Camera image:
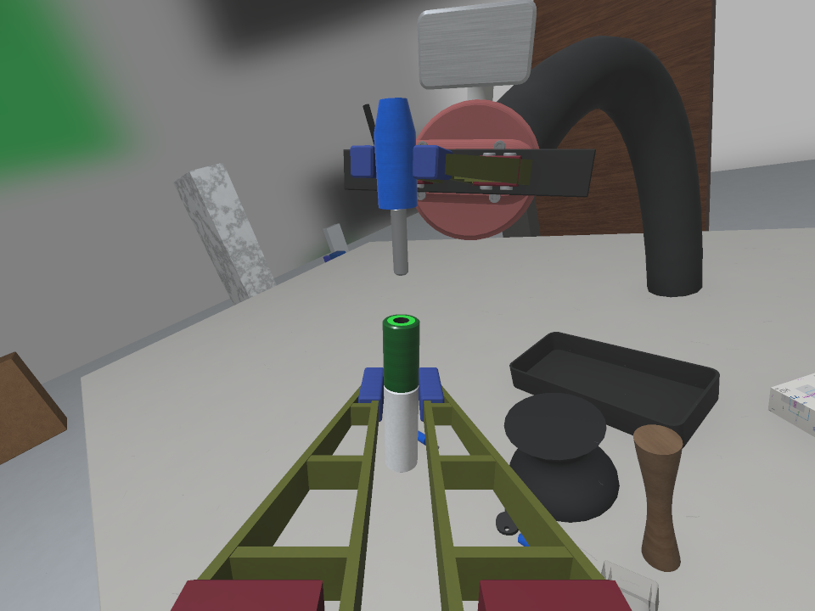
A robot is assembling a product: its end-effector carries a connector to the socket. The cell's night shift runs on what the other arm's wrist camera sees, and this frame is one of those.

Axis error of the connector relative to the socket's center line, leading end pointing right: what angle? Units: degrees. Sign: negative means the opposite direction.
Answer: 3
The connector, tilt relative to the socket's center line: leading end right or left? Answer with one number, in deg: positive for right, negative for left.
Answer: 3
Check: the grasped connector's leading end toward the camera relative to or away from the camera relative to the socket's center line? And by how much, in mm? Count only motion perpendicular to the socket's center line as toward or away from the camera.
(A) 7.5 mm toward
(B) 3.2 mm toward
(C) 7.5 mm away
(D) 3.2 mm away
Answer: C
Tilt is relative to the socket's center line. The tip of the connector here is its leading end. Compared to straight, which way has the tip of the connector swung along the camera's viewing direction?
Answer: Away from the camera
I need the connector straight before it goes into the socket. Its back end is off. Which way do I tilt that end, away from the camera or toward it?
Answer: Away from the camera.
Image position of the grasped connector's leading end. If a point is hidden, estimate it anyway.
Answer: (401, 274)
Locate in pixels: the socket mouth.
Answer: (401, 320)
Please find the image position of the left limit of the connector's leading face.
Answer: (396, 274)
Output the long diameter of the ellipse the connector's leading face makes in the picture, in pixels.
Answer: 10 px
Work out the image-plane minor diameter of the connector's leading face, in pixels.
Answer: 3 px
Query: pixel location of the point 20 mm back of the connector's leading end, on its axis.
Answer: (397, 198)
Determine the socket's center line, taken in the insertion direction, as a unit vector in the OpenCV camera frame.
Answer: [0.00, 0.94, 0.35]
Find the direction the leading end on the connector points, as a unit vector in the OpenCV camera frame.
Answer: [0.04, 0.92, 0.39]
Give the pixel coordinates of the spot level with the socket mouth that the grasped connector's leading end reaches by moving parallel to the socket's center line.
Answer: (401, 310)
